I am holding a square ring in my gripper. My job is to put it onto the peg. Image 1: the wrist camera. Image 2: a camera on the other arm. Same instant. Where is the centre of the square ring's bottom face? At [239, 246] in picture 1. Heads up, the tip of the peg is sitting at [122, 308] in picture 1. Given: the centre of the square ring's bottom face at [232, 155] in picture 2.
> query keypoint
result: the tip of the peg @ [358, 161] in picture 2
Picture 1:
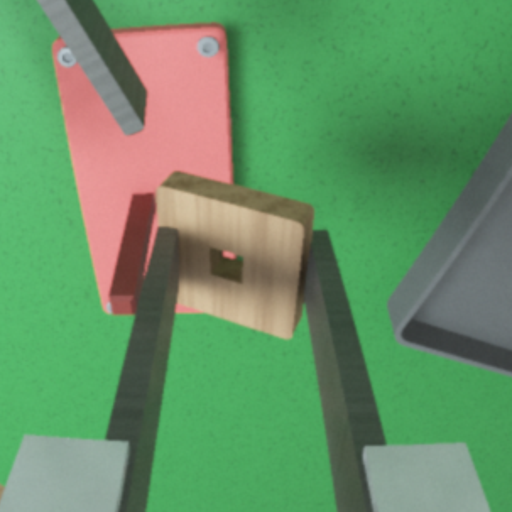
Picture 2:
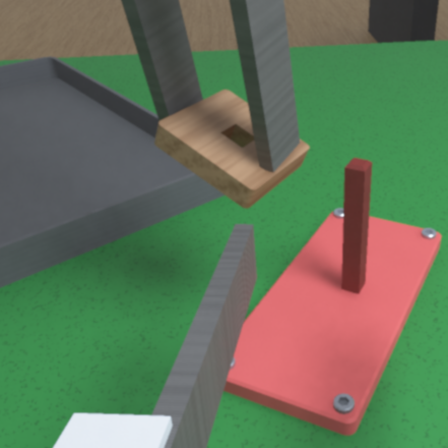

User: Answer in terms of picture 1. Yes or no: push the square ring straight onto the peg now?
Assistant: No. Tilt the square ring's back end 24 degrees right and 5 degrees to the near side, pivoting on its leading end. Roll it 3 degrees counterclockwise, as seen from its back end. Move the square ring 28.6 mm left and 31.7 mm to the far side. Then slide it straight on.
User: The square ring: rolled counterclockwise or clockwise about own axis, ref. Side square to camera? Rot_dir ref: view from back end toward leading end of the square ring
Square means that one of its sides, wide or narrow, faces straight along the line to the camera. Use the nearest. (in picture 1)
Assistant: Counterclockwise
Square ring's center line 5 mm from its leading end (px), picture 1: [231, 258]
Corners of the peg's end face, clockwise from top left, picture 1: [112, 302], [130, 301], [132, 314], [115, 315]
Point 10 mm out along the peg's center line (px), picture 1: [117, 333]
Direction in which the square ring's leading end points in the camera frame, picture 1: [0.44, -0.58, 0.69]
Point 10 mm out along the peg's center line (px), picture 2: [359, 134]
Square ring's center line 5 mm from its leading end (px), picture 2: [236, 142]
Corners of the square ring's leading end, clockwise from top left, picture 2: [151, 143], [220, 107], [302, 164], [246, 210]
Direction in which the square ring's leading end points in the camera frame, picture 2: [-0.38, 0.65, 0.66]
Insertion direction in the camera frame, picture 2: [0.00, 0.81, 0.59]
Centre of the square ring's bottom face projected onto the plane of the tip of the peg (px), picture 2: [234, 176]
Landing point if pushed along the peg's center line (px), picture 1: [239, 228]
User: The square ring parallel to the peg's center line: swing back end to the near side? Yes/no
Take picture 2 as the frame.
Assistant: No
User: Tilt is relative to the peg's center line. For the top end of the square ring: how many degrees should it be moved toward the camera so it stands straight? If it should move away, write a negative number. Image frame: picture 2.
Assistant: -11°
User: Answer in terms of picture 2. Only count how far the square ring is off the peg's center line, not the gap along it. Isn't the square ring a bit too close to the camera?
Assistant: Yes
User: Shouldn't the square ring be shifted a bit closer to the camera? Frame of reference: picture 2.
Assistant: No
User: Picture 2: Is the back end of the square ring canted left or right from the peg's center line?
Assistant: Right
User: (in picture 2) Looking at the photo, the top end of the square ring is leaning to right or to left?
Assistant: right
